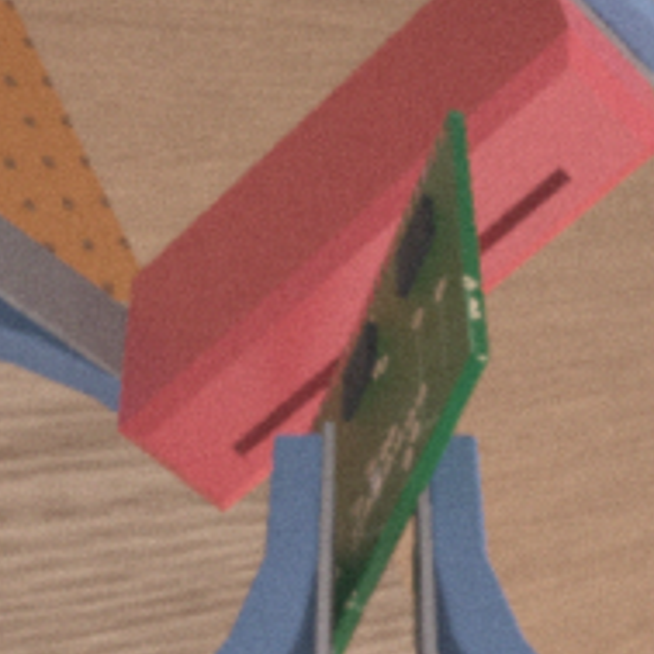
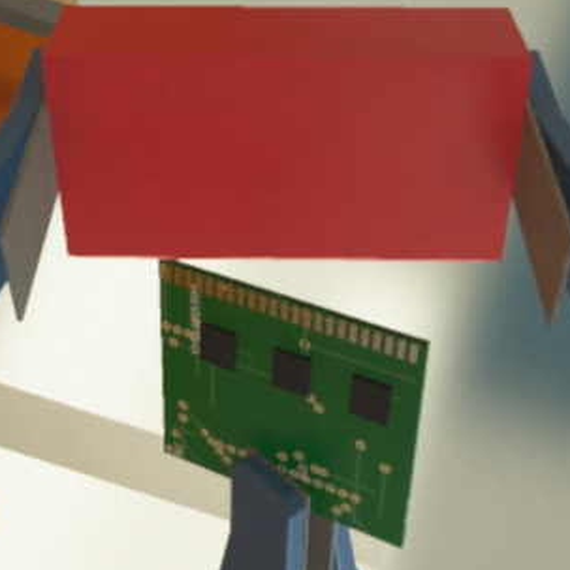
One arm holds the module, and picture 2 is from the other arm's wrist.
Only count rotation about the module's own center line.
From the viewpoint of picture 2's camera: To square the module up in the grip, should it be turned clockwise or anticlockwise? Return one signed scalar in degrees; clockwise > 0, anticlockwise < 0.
21
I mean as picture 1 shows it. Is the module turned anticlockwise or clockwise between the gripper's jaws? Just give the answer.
Clockwise
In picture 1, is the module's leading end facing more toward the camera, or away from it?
Away
